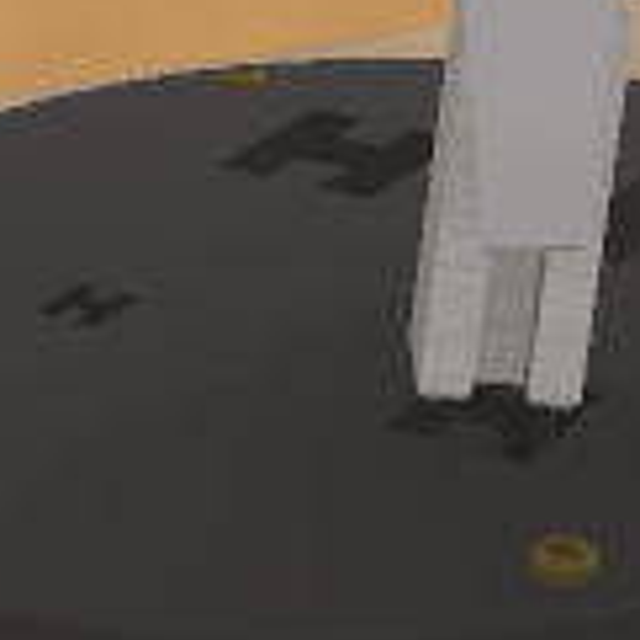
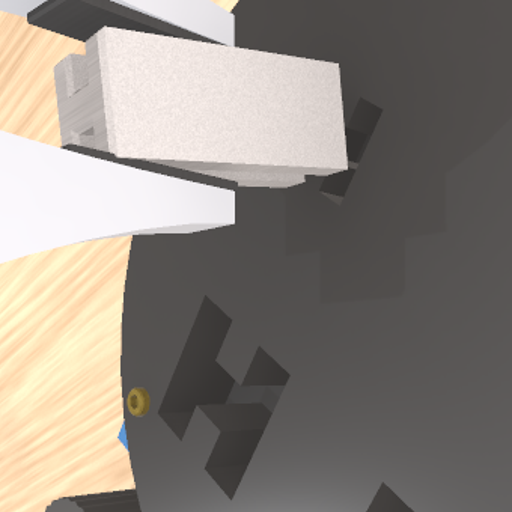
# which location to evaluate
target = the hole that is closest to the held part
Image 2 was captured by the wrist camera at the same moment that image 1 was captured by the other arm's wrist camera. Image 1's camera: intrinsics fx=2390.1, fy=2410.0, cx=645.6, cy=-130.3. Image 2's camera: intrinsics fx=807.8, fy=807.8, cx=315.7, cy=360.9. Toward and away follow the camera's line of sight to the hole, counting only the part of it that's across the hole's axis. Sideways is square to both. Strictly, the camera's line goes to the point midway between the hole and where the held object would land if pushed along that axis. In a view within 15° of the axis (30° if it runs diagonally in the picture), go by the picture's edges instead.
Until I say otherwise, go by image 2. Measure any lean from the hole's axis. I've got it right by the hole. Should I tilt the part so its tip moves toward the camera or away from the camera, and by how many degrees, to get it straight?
Tip away from the camera, 5°

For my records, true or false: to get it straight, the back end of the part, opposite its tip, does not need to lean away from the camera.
True

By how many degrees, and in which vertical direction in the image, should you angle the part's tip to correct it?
9° down

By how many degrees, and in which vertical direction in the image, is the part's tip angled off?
9° up

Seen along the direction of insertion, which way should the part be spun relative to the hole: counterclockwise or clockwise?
It should be spun clockwise.

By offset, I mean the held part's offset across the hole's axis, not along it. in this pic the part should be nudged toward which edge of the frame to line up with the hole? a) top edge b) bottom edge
b

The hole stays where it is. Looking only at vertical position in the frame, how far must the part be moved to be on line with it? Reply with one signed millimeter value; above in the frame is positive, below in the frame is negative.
-0.8 mm
